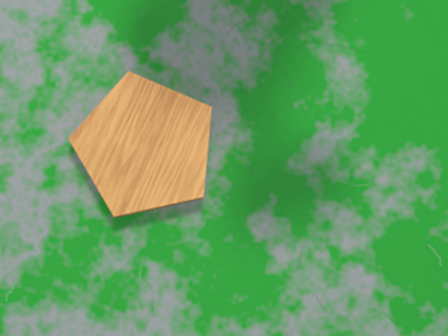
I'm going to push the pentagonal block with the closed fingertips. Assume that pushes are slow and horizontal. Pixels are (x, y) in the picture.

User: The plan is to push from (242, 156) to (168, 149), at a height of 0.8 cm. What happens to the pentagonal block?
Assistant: It slides along with almost no turn.
